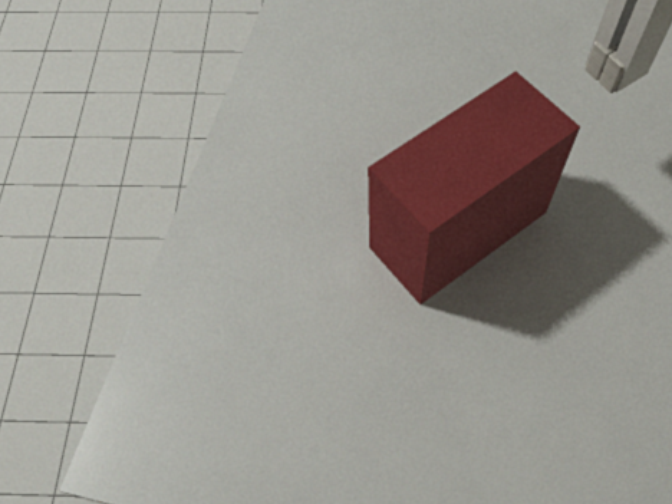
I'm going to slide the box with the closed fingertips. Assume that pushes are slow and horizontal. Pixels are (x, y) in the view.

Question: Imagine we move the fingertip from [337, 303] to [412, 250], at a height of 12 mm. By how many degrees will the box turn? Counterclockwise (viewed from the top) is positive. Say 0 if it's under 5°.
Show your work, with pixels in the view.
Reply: In the view, it goes mostly right.
The center of mass is at [466, 192]. Projected to the push's height, it's at [461, 216].
The push's line passes through the center of mass.
Pushing right, through the center of mass, slides it with almost no turn.
Answer: 0
